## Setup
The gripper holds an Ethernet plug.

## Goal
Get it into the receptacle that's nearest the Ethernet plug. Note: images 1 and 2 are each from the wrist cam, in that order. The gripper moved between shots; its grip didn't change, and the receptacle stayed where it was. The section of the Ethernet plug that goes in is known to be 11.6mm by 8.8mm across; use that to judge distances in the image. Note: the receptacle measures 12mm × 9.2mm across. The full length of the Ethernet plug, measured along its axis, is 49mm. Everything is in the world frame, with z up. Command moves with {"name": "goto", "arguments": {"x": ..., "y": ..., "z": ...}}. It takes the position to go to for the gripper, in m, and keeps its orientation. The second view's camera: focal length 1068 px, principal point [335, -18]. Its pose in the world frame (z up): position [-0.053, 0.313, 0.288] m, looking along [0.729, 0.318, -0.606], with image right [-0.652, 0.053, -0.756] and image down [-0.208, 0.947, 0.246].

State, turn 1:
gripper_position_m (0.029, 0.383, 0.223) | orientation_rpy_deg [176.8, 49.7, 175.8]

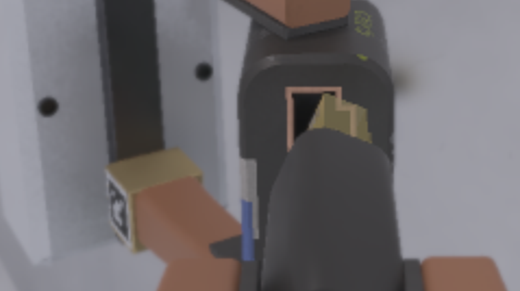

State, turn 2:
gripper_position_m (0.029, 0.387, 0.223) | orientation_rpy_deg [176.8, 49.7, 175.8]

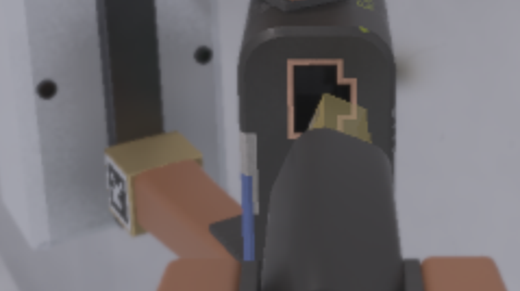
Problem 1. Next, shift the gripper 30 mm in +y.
{"name": "goto", "arguments": {"x": 0.029, "y": 0.417, "z": 0.223}}
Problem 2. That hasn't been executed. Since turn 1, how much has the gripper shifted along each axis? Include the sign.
(0.000, 0.004, 0.000)
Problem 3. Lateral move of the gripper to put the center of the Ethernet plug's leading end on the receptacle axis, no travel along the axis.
{"name": "goto", "arguments": {"x": 0.030, "y": 0.387, "z": 0.225}}
